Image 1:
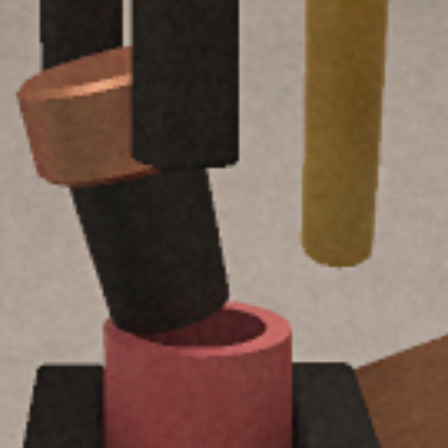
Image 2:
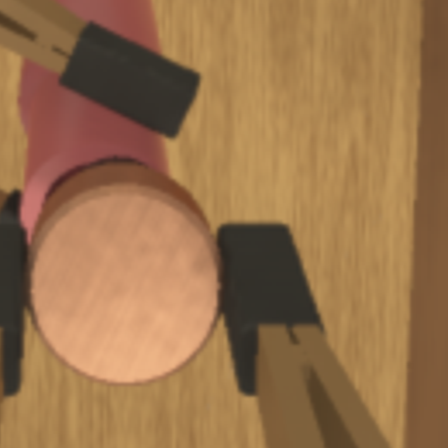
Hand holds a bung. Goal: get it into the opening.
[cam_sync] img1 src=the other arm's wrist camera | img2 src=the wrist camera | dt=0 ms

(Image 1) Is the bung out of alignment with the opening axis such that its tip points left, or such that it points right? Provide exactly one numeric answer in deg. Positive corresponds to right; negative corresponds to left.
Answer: 12.7
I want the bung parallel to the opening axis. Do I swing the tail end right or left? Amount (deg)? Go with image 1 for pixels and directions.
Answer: Right, 12.7°
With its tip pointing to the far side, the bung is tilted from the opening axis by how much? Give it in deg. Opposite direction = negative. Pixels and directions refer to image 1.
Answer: 6.8
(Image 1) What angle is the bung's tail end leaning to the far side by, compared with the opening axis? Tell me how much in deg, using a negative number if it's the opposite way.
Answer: -6.8
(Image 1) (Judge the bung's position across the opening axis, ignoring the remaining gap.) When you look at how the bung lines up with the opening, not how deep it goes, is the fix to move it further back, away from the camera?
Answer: No
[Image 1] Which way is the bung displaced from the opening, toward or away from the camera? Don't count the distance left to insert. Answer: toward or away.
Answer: away
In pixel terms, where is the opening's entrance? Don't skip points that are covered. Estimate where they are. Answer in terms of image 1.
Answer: x=196, y=325
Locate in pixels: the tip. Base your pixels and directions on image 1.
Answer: x=170, y=305
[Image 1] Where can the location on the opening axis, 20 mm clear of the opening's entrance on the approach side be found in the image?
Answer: x=195, y=178
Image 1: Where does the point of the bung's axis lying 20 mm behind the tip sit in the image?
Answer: x=136, y=168
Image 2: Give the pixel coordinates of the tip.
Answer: x=117, y=207
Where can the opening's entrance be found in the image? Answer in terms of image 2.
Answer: x=98, y=214
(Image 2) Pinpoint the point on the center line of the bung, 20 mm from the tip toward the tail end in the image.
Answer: x=121, y=249
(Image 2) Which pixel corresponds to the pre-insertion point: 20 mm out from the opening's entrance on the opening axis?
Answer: x=101, y=289
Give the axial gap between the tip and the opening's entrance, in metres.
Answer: 0.0022 m
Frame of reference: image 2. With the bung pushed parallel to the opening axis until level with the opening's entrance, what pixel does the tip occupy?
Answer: x=117, y=200
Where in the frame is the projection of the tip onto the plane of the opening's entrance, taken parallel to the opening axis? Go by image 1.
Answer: x=170, y=321
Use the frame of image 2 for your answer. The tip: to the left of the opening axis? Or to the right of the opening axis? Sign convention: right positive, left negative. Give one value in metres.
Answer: 0.0031
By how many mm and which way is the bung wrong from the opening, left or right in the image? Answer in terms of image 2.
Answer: 3.1 mm right
